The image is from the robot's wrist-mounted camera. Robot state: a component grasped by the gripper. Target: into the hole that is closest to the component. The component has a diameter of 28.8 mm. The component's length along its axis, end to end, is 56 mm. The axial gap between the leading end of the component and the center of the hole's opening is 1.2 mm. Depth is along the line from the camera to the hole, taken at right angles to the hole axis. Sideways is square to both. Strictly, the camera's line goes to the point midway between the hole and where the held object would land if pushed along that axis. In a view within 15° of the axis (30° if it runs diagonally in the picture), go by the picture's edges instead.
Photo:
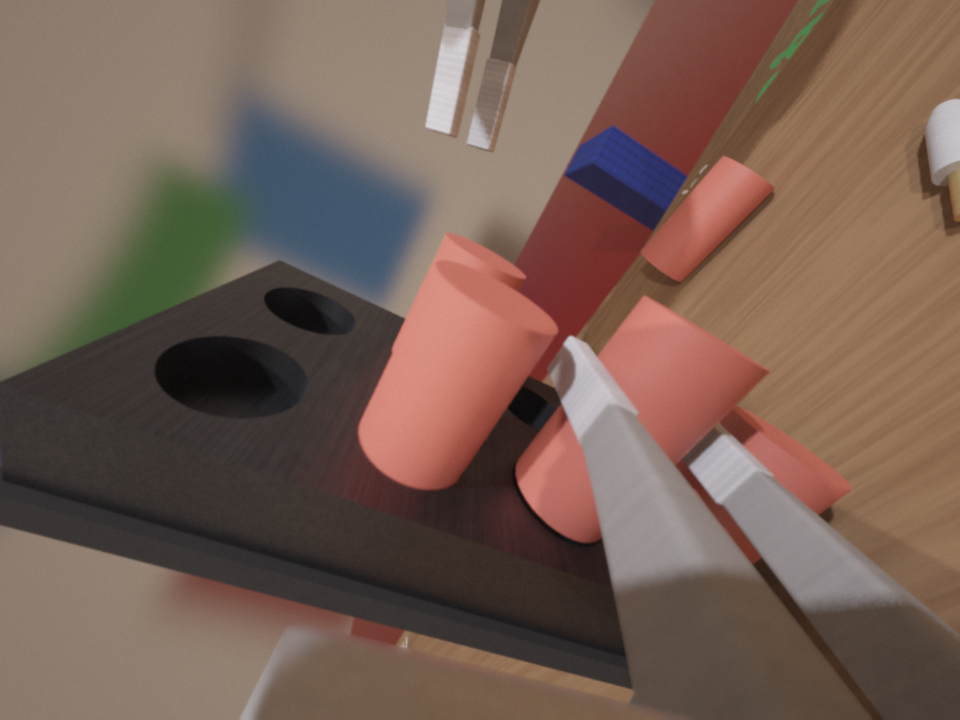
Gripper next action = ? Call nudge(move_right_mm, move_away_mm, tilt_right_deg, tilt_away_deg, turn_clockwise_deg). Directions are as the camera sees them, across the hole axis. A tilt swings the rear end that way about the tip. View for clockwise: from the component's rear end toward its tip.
nudge(0.0, -0.2, 0, 0, 0)
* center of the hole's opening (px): (557, 496)
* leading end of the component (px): (560, 493)
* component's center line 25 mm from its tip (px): (615, 429)
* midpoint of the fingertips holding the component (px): (620, 382)
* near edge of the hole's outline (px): (536, 520)
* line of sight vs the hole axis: 58°
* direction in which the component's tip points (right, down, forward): [-0.47, 0.80, 0.38]
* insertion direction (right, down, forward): [-0.46, 0.80, 0.38]
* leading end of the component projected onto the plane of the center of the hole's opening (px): (557, 495)
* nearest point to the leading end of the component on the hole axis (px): (559, 493)
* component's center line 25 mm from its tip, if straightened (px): (615, 429)
